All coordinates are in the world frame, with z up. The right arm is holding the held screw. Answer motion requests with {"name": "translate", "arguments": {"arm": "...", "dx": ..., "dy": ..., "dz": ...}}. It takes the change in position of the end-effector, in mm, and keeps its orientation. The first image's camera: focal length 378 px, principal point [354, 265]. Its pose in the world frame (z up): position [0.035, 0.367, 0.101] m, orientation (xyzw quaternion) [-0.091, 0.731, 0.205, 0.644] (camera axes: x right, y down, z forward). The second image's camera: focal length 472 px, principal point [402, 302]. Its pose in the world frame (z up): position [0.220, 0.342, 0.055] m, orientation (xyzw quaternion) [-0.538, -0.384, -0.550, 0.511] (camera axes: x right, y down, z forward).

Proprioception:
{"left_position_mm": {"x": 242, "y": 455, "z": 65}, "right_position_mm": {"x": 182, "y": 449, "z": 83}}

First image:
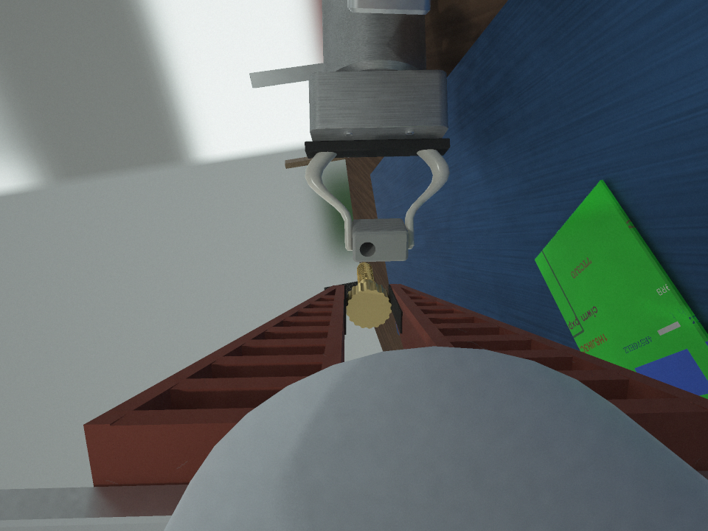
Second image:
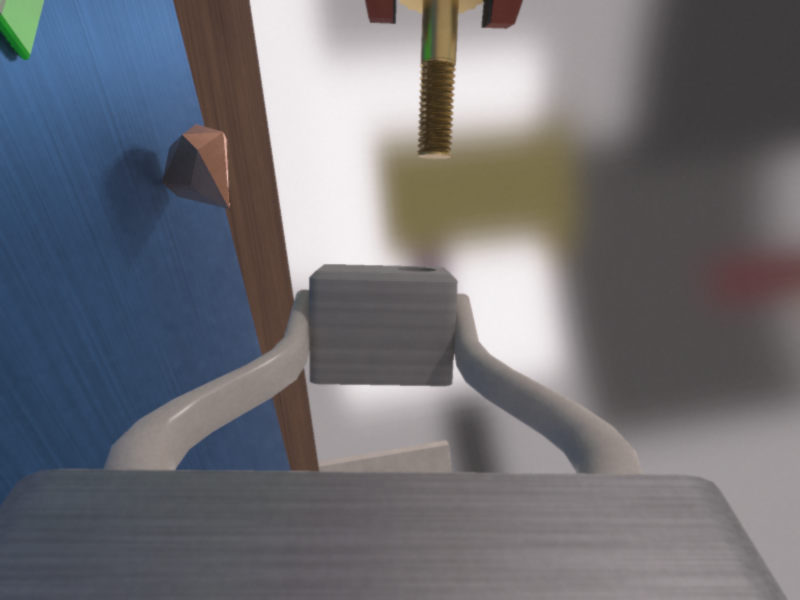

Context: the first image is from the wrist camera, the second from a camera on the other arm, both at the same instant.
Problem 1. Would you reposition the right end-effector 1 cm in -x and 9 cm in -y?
{"name": "translate", "arguments": {"arm": "right", "dx": -10, "dy": -90, "dz": 0}}
